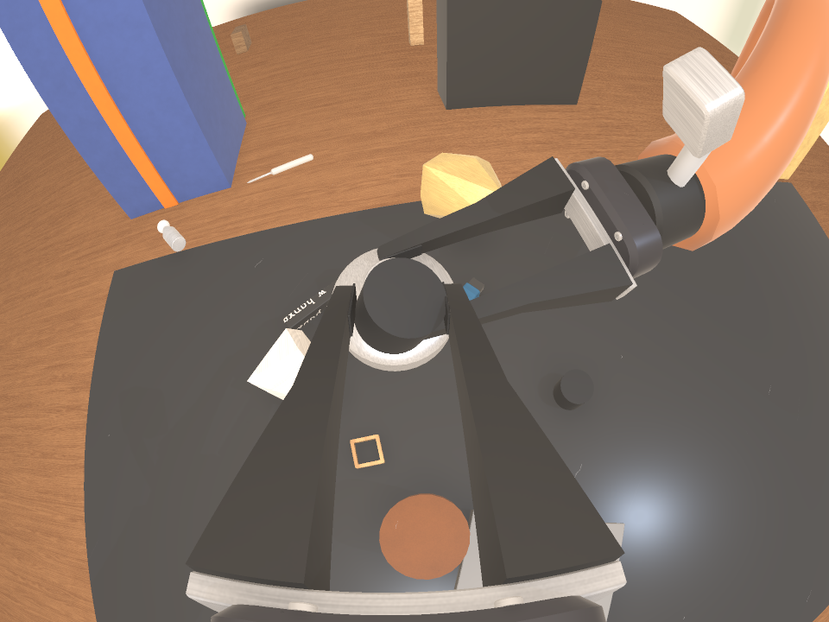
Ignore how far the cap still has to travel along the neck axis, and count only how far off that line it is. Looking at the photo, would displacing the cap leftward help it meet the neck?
No
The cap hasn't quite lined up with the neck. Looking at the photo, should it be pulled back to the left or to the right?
It should be pulled back to the right.
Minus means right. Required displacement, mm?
-1.8 mm
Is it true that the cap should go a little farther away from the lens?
Yes
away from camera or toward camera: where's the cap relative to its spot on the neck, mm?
toward camera, 18.3 mm
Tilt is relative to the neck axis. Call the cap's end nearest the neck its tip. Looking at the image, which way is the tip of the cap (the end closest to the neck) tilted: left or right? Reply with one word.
left
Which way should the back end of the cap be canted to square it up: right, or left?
It should be canted left.
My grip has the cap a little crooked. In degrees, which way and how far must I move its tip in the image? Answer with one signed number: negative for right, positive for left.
-15.6°
